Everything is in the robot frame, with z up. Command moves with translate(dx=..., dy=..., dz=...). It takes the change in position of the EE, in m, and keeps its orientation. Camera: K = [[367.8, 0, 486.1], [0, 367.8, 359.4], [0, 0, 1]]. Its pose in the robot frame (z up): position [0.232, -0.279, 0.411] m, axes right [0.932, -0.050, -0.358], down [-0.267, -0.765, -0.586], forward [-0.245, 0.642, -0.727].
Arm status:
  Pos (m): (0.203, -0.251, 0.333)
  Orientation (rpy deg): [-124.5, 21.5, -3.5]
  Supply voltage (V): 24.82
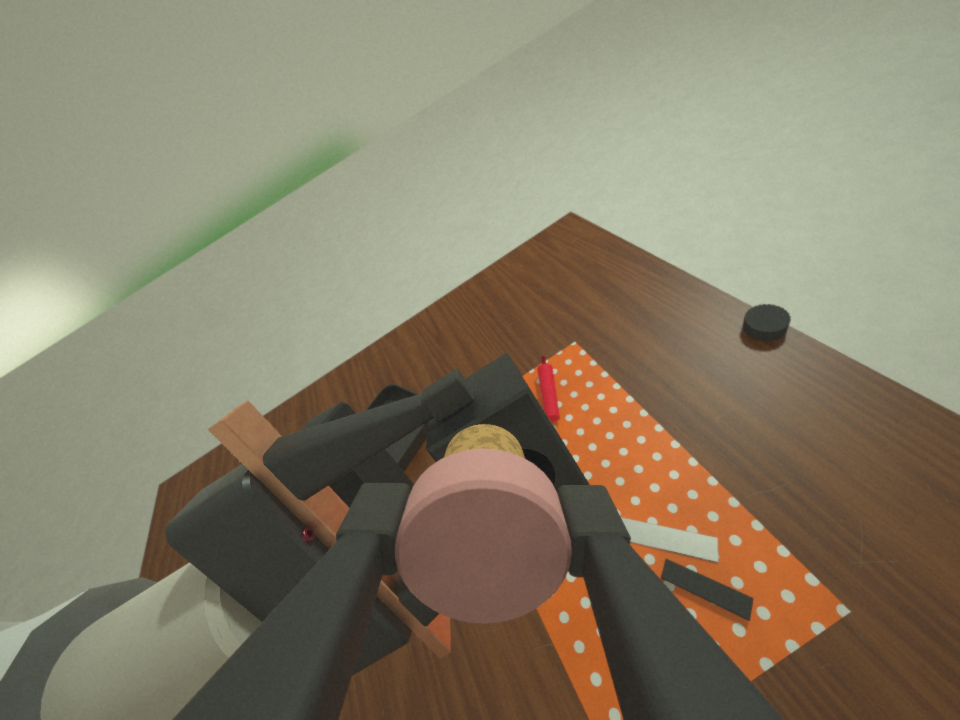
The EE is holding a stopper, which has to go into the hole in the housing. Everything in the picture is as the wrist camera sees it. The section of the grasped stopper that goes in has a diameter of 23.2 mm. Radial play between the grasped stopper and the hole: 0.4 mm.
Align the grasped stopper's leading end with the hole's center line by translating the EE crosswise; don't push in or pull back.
translate(dx=0.006, dy=-0.010, dz=-0.020)
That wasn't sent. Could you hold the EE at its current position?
translate(dx=0.000, dy=0.000, dz=0.000)
